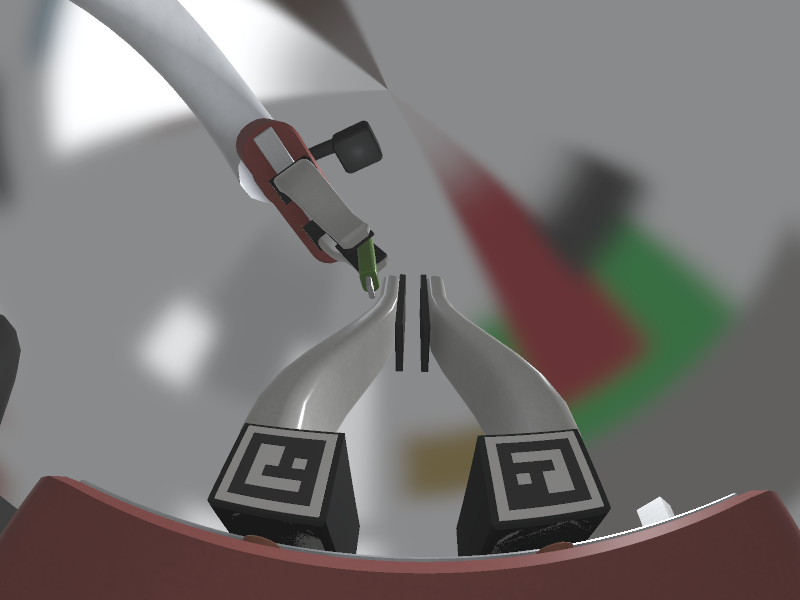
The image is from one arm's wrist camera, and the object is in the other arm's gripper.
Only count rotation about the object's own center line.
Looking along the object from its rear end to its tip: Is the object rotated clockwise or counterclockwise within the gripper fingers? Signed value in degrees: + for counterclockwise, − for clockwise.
15
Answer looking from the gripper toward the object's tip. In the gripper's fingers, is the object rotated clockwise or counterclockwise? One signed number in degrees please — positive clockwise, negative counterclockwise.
-15
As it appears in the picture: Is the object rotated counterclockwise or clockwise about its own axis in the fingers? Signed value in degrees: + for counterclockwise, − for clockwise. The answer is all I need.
-15
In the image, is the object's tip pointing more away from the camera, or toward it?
Toward
